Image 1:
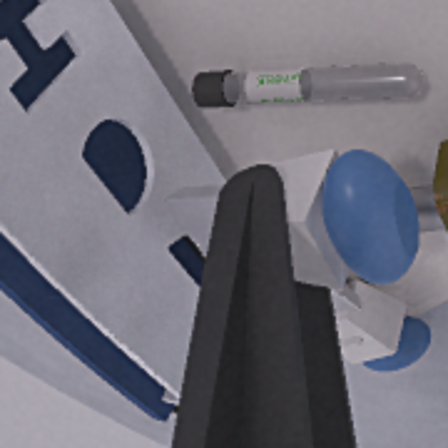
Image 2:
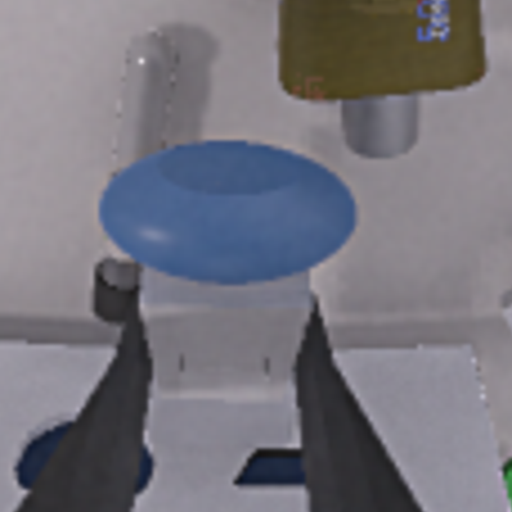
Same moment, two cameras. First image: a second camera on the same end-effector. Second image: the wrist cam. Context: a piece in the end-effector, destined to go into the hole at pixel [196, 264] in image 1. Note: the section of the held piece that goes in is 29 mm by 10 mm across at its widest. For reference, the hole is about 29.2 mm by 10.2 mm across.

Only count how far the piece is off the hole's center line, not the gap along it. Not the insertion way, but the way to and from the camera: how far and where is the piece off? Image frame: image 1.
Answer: 11 mm too close to the camera
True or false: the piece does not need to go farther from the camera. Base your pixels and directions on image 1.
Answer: False
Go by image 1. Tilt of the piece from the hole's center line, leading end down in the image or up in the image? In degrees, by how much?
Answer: Up, 3 degrees
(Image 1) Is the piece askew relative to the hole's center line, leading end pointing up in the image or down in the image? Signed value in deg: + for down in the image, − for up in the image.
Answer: -3
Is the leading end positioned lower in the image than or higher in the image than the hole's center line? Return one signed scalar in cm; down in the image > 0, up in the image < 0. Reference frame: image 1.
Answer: -1.5
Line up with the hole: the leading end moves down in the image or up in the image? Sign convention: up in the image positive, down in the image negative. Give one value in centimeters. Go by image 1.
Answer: -1.5
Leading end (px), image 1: (193, 219)
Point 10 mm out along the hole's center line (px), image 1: (219, 264)
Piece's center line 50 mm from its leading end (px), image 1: (336, 220)
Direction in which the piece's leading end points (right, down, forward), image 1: [-0.84, 0.04, 0.54]
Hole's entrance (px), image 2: (304, 466)
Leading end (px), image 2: (218, 428)
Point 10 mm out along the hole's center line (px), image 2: (307, 437)
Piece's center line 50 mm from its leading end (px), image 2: (226, 256)
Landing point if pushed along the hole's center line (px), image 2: (218, 452)
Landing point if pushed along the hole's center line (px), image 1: (173, 220)
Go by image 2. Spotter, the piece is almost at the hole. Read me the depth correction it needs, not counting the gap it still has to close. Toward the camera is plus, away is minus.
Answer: +3 mm
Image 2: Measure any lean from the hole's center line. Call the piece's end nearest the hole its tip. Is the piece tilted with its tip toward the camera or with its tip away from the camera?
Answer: It's tilted 3° with its tip away from the camera.
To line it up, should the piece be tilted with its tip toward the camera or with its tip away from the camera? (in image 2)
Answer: Tilt it 3° with its tip toward the camera.
